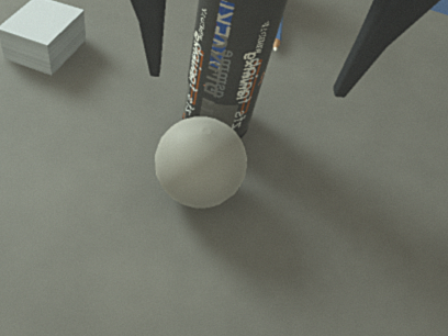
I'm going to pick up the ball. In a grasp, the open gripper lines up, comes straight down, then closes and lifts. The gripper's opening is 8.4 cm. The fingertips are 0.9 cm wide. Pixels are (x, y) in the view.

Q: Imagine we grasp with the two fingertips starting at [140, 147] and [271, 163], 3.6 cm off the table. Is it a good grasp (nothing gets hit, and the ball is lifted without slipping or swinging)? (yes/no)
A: yes
